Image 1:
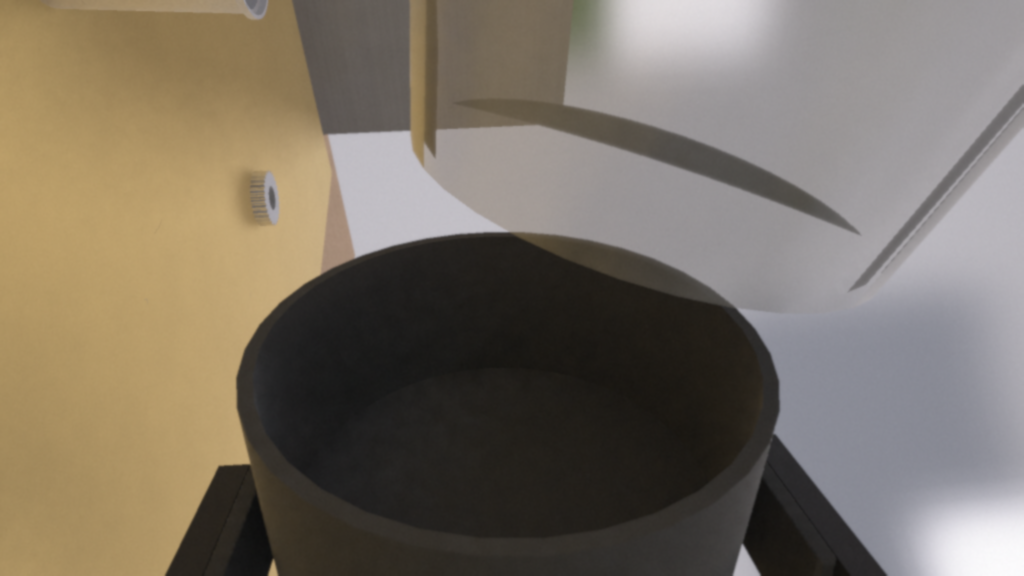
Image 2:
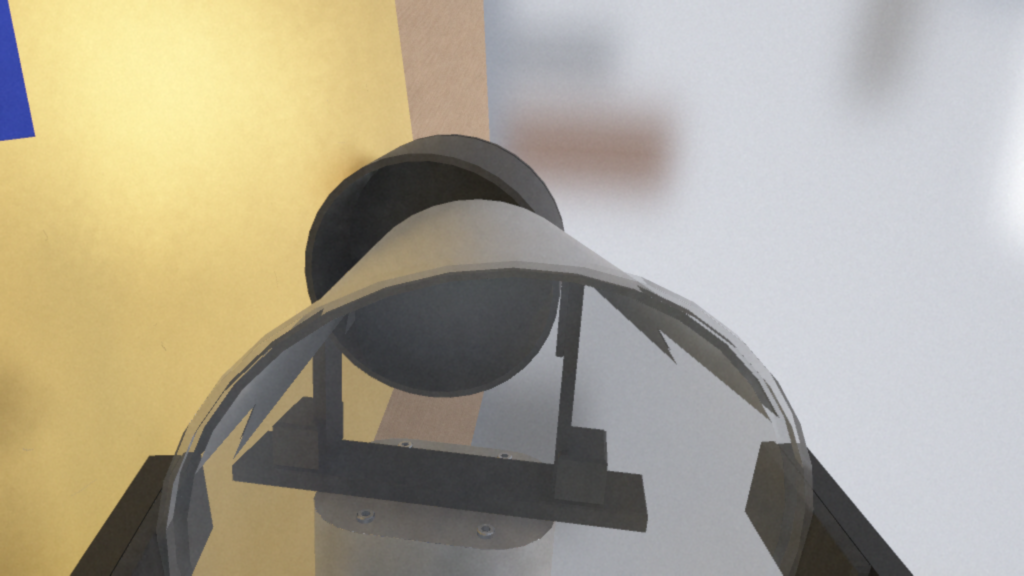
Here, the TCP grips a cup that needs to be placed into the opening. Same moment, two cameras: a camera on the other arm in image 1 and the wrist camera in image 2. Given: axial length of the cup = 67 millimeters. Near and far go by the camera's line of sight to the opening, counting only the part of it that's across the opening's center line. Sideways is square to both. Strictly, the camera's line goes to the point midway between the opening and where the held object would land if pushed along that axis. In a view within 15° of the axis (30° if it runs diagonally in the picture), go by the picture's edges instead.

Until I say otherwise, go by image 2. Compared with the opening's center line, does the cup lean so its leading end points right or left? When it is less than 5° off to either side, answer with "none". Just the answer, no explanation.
Left
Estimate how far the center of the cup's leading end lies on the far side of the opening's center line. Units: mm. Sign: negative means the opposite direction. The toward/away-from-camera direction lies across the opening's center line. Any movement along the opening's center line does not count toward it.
-7.4
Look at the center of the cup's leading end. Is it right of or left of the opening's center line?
Right
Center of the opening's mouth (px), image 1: [509, 338]
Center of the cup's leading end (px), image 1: [642, 182]
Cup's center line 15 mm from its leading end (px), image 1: [691, 46]
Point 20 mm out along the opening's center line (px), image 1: [512, 186]
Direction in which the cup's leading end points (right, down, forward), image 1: [-0.24, 0.85, 0.48]
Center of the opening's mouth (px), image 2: [429, 284]
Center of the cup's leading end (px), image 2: [475, 318]
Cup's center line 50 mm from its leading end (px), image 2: [490, 471]
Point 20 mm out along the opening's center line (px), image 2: [407, 317]
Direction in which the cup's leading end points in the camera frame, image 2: [-0.09, -0.39, 0.91]
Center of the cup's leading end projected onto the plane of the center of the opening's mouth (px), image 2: [490, 285]
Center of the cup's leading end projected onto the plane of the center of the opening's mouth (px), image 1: [624, 329]
